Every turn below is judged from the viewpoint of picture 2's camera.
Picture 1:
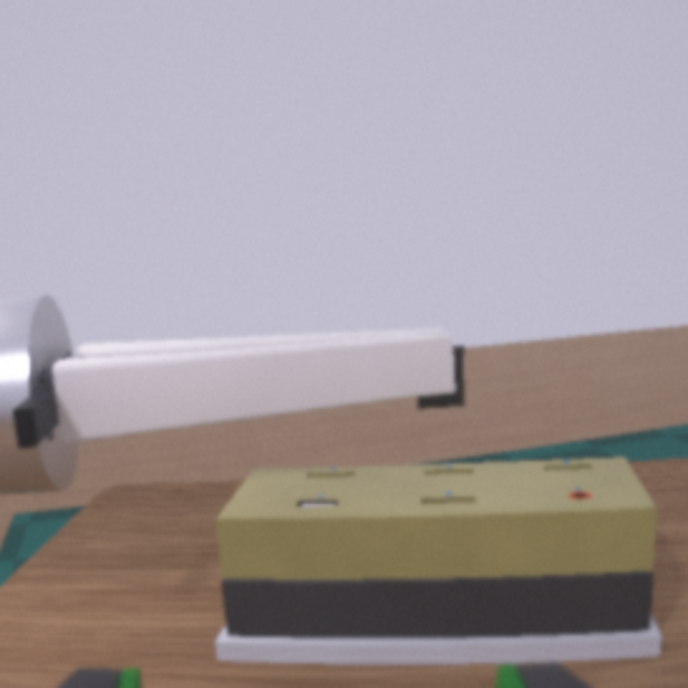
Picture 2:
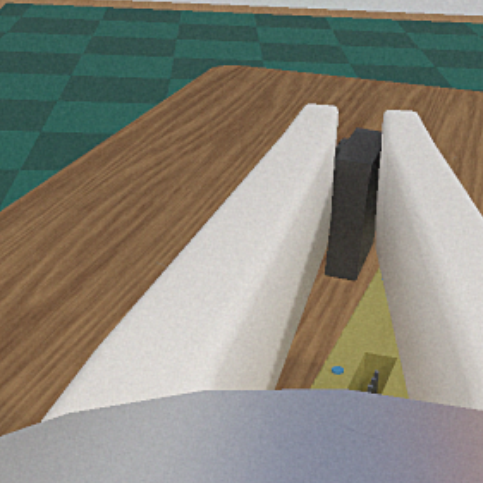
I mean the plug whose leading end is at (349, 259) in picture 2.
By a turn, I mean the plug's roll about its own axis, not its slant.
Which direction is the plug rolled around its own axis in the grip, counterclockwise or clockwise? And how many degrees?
9.5° clockwise
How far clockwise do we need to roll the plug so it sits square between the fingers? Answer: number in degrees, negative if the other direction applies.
-9.5
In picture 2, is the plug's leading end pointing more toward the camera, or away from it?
away
